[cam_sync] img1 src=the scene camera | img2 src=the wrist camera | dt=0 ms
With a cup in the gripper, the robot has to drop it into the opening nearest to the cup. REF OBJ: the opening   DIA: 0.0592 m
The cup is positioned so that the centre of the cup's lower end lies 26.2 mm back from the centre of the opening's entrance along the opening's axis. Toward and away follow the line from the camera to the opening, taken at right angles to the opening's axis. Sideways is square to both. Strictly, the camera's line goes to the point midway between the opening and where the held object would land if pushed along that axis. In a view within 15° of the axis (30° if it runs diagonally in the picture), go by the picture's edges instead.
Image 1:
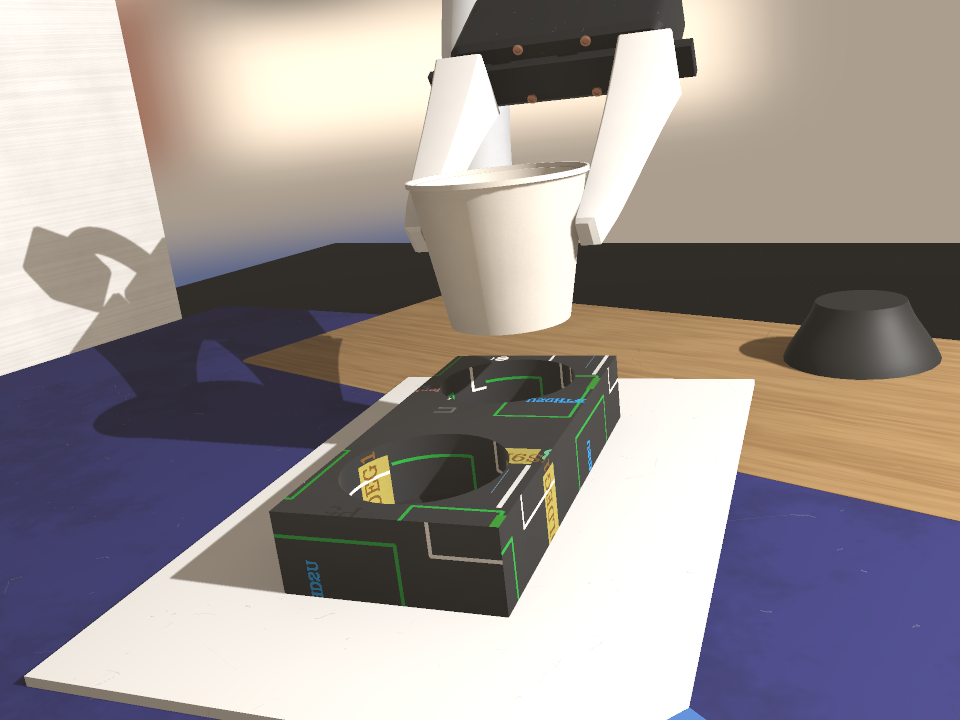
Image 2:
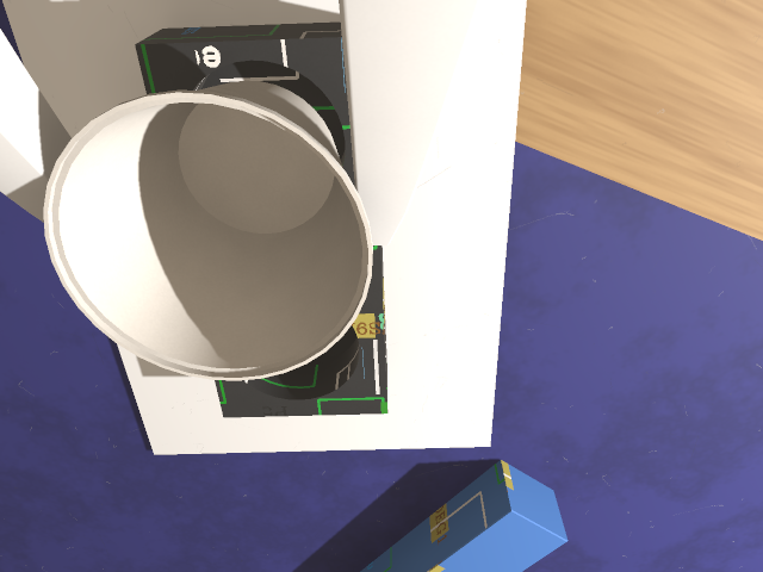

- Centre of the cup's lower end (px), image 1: x=510, y=319
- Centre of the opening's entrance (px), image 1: x=507, y=379
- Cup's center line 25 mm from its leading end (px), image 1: x=505, y=261
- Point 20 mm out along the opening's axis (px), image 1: x=502, y=335
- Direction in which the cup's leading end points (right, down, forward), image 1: [0.11, 0.95, 0.28]
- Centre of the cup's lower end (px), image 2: x=257, y=163
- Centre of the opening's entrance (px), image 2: x=263, y=146
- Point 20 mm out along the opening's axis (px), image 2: x=252, y=166
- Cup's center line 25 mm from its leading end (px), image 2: x=242, y=194
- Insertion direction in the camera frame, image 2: [0.00, -0.53, 0.85]
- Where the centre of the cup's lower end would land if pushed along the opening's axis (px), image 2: x=270, y=136
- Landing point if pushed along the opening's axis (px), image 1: x=516, y=377
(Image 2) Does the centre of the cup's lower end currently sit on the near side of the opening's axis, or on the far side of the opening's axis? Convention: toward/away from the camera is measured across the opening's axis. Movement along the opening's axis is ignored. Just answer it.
Near side
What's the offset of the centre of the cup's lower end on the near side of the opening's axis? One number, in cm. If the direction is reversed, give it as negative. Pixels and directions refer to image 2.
0.47
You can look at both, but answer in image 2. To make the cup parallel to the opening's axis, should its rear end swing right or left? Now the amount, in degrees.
0 deg
